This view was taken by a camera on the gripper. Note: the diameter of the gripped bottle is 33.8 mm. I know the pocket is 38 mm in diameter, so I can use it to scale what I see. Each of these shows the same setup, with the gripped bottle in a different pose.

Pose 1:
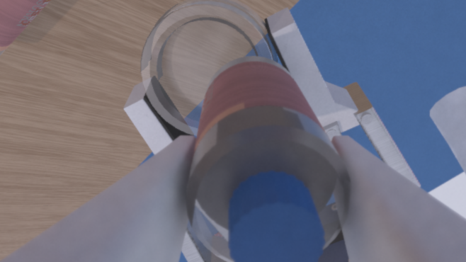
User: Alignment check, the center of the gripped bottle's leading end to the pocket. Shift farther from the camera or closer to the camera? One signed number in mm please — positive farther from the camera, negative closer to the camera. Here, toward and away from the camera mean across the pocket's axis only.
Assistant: -3
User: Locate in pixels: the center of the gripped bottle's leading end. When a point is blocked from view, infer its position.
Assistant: (252, 103)
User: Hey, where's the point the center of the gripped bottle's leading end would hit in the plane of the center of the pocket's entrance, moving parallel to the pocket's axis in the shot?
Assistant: (252, 96)

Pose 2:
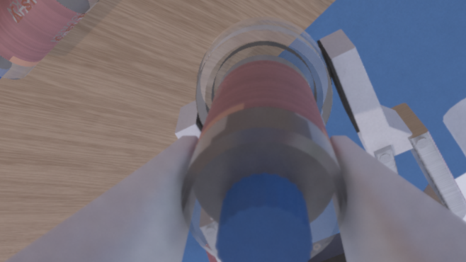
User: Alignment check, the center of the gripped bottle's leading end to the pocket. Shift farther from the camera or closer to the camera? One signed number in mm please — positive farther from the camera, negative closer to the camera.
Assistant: 0
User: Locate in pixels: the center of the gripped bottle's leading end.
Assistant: (264, 102)
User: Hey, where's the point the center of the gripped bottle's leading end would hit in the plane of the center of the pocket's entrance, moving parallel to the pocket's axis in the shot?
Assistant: (264, 101)
